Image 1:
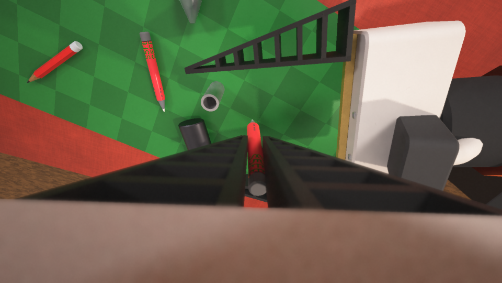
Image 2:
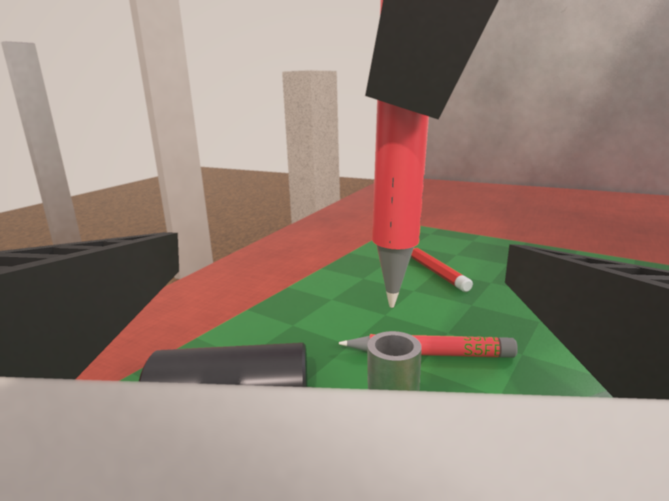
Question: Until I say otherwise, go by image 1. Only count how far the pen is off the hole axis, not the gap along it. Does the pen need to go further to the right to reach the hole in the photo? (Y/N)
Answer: N
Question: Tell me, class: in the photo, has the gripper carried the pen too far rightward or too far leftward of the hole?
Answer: It has carried it too far rightward.
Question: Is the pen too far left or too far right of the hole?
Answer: right
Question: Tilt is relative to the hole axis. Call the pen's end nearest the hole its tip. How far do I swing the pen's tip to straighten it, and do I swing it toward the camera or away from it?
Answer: 3°, toward the camera
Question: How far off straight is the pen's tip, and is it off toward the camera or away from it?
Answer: 3°, away from the camera
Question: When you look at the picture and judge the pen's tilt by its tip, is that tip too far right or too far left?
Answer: The tip is too far left.
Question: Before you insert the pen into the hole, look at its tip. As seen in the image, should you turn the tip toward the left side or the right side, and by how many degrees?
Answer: The right side, 2 degrees
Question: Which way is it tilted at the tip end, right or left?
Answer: left
